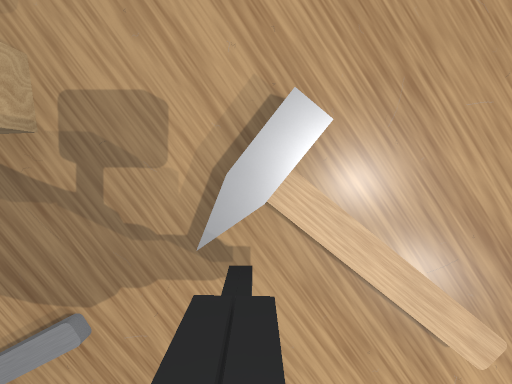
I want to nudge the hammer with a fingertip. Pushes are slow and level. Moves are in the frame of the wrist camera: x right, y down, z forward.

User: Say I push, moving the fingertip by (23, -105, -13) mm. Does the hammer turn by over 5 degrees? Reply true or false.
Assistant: true
